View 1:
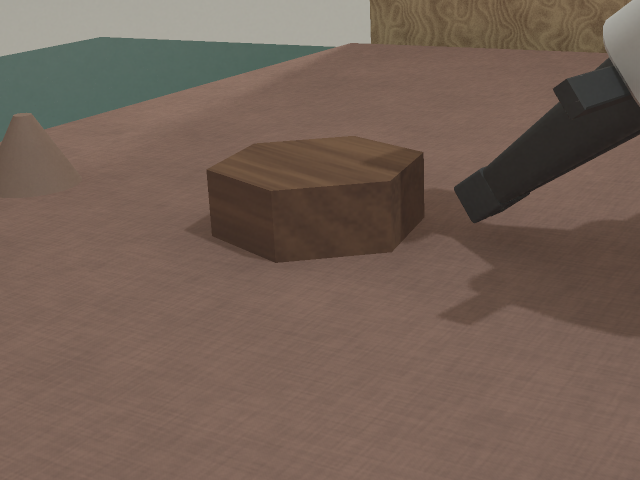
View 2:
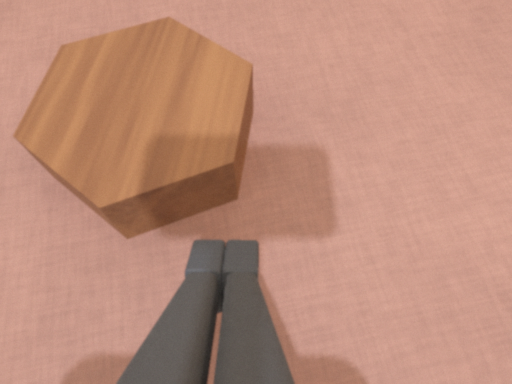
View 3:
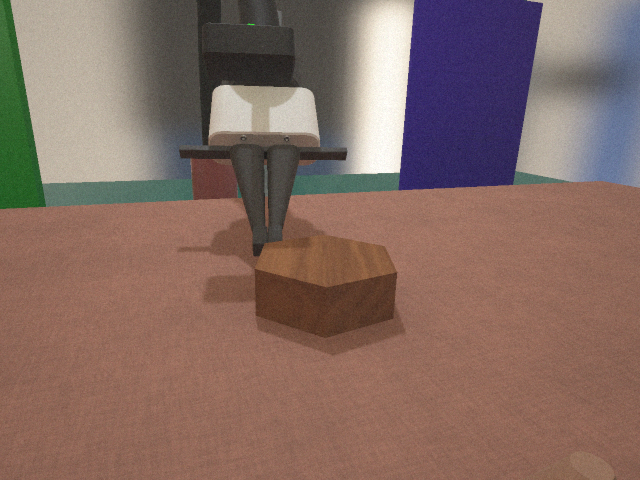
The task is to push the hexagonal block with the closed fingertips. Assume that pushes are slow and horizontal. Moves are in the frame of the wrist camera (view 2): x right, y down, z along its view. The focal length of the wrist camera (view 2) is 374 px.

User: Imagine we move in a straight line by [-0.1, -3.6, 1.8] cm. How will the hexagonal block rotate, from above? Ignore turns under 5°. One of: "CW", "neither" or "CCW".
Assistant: CCW

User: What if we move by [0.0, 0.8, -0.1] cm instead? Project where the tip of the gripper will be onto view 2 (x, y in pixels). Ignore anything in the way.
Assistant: [226, 285]

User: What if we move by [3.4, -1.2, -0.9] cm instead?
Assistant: [341, 225]

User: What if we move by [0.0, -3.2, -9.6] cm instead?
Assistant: [94, 3]
